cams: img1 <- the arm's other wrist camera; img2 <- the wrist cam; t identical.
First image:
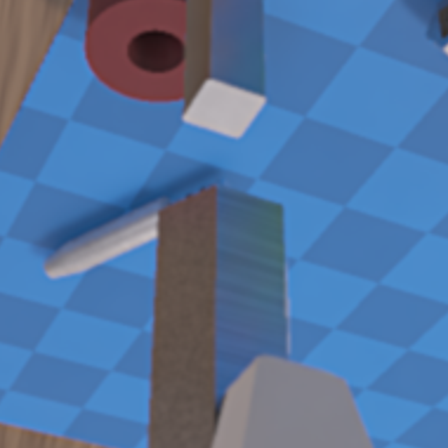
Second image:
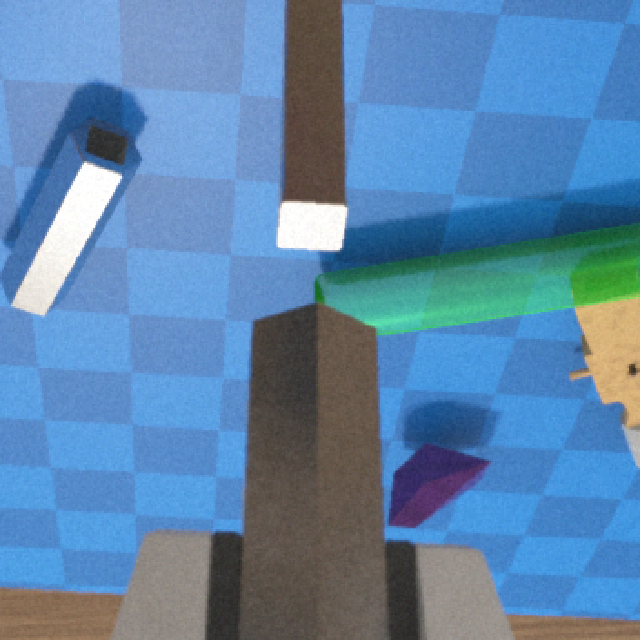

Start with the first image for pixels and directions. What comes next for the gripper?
It's lined up and straight, so guide it straight on.
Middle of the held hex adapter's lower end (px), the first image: (223,227)
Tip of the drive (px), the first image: (223,109)
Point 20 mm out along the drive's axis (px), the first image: (223,273)
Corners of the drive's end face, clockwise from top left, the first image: (208,78), (267,98), (238,138), (181,120)
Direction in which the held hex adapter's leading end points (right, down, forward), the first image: [0.02, -0.79, 0.62]
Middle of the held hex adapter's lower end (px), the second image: (311,344)
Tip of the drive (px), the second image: (311,227)
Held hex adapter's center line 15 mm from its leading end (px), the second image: (310,483)
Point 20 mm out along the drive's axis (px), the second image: (311,389)
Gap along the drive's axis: 1.48 cm
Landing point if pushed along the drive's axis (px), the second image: (311,227)
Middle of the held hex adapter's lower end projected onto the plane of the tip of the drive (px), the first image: (223,109)
